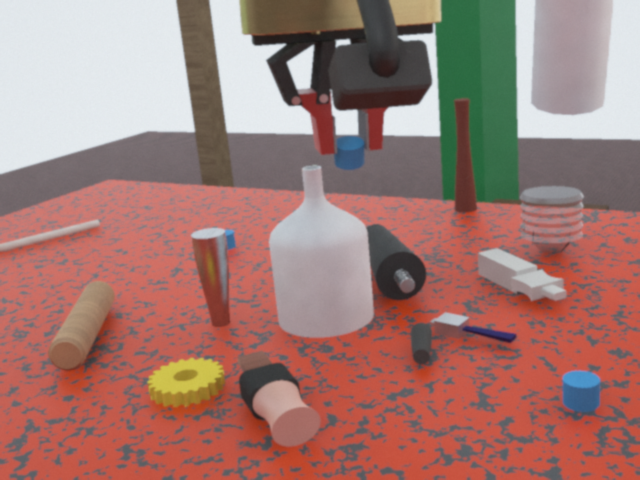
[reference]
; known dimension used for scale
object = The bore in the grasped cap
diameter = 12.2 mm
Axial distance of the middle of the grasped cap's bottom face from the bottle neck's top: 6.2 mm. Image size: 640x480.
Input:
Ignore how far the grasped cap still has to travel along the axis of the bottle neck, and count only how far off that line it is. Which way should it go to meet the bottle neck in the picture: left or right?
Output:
Left
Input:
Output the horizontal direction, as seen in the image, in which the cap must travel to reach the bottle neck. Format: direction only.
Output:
left
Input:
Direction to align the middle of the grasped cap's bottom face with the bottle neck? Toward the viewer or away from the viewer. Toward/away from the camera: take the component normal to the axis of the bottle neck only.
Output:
away
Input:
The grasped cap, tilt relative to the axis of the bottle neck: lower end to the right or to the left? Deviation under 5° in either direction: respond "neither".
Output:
neither
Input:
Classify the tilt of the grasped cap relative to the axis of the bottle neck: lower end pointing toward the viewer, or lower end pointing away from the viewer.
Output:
away
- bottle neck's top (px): (311, 167)
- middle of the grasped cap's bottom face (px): (349, 162)
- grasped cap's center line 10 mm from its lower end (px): (349, 147)
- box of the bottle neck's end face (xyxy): [302, 165, 320, 170]
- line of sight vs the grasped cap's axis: 60°
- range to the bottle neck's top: 47.8 cm
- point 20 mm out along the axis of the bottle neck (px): (308, 135)
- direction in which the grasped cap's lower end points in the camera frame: [0.04, 0.82, 0.58]
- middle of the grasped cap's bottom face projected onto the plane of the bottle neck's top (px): (350, 173)
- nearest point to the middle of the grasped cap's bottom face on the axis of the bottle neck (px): (310, 157)
